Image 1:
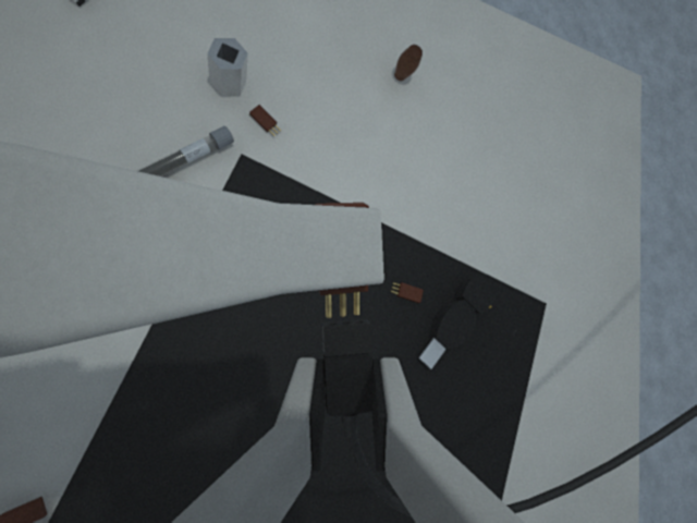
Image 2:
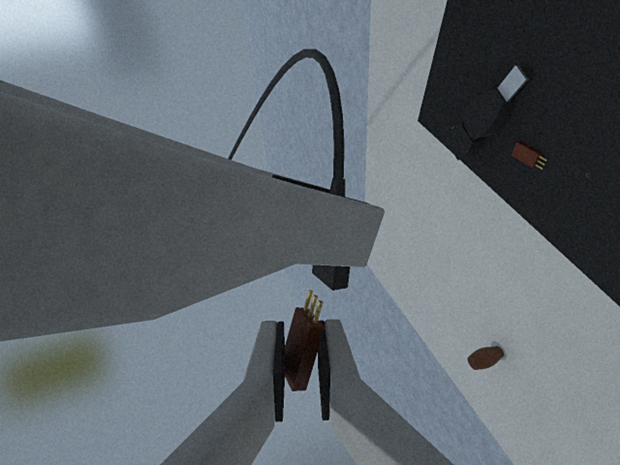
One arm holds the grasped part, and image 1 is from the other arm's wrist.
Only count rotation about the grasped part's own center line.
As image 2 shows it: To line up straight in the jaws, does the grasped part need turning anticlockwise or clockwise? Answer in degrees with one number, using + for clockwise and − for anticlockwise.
22
